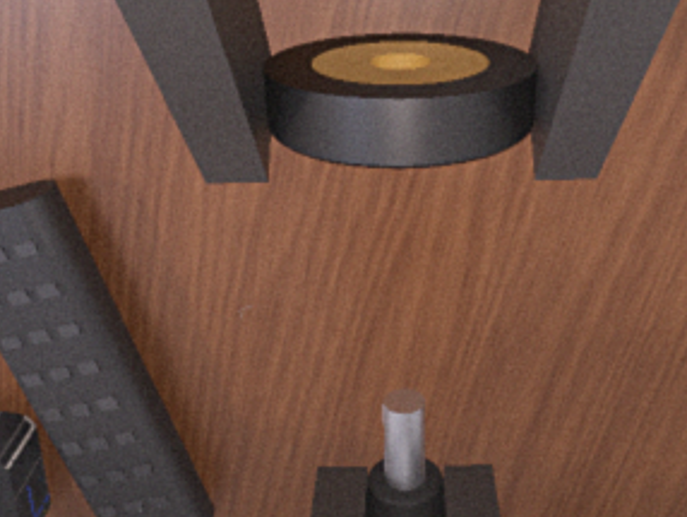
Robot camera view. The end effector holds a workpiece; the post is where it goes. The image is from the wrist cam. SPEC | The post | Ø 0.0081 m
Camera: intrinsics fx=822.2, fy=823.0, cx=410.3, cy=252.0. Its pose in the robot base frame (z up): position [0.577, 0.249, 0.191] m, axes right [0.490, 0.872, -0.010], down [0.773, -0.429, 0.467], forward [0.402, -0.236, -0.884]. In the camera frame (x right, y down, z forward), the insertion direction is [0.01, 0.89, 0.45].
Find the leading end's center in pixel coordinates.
[401, 124]
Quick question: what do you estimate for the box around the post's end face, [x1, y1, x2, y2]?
[383, 388, 424, 414]
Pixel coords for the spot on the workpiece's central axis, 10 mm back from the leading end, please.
[400, 62]
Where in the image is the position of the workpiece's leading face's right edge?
[531, 122]
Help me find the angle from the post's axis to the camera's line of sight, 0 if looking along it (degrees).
53.2 degrees
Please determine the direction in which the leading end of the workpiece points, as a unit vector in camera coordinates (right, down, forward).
[0.01, 0.89, 0.45]
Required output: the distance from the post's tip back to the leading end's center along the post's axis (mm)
55.4 mm
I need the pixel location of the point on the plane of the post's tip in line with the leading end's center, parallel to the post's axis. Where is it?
[404, 401]
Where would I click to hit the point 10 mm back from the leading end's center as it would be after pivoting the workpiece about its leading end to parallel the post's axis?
[400, 62]
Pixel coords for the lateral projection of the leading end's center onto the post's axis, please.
[401, 124]
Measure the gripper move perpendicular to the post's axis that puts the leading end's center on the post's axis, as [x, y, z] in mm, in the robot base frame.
[0.0, 0.0, 0.0]
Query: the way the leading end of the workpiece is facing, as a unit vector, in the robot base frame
[0.87, -0.48, 0.02]
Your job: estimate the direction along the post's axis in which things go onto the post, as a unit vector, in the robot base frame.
[0.87, -0.48, 0.02]
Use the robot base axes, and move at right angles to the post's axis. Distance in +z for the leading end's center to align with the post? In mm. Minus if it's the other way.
0.0
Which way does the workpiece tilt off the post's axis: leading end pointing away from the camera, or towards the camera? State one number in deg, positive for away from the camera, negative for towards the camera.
0.0
